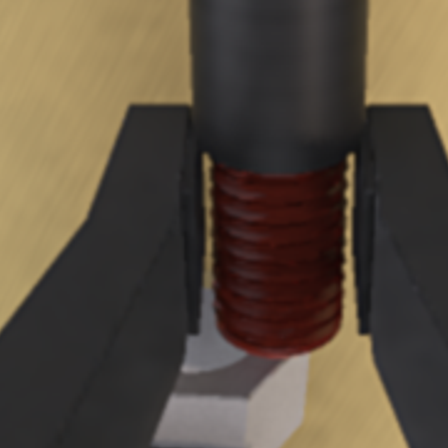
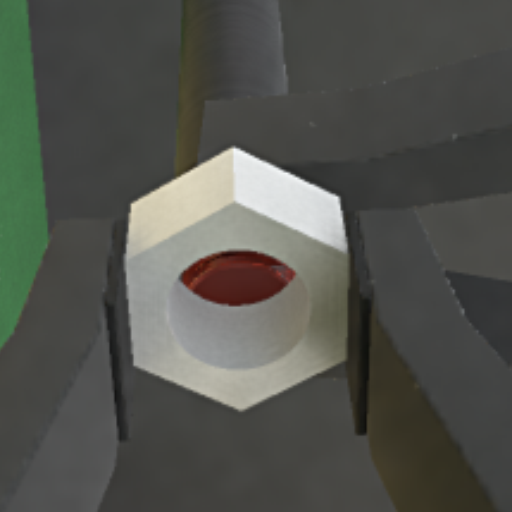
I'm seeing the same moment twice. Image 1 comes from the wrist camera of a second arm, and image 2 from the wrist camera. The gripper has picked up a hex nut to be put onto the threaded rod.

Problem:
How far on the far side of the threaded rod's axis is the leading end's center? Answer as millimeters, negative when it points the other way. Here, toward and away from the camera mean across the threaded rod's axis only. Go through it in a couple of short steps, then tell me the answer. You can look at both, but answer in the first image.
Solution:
The first image: leading end at (189, 327), threaded rod at (278, 320)
The second image: leading end at (236, 250), threaded rod at (240, 311)
Let g be the gap along the axis, d the offset away from the first image's camera, and s the offset to the right in the first image
s ≈ -10.8 mm
In the first image it looks 0.7 mm out along the axis: 0.81 g - 0.59 d - 0.03 s = 0.7
In the second image it looks -0.3 mm across the axis (right is positive): -1.0 d - 0.05 s = -0.3
Solving: g = 1.1 mm, d = 0.8 mm
Final answer: +0.8

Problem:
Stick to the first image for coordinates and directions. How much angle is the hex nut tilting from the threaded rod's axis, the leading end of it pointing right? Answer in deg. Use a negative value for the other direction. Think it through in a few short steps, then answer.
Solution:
Leading end at (189, 327)
10 mm back along its center line: (186, 392)
If it were straight, that would be at (191, 392)
The difference has a component of 5.8 px left
At about 8.07 px/mm, that's 5.8 / 8.07 = 0.7 mm
Its back end leans asin(0.7 / 10) = 4° that way, so its leading end points right
Final answer: +4

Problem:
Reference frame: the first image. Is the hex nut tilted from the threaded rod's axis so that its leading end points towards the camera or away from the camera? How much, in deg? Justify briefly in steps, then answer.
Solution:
Leading end at (189, 327)
10 mm back along its center line: (186, 392)
If it were straight, that would be at (191, 392)
The difference has a component of 0.2 px away from the camera
At about 5.19 px/mm, that's 0.2 / 5.19 = 0.0 mm
Its back end leans asin(0.0 / 10) = 0° that way
Final answer: 0 degrees
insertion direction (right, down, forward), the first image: [0.00, -0.88, -0.47]
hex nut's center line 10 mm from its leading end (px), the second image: (237, 294)
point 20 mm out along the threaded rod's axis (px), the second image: (244, 416)
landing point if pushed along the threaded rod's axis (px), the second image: (236, 245)
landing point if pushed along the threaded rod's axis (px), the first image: (188, 319)

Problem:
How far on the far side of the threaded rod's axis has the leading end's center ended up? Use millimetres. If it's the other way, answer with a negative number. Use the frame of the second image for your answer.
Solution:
-10.8

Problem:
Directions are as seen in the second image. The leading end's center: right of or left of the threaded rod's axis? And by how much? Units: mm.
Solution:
left, 0.3 mm
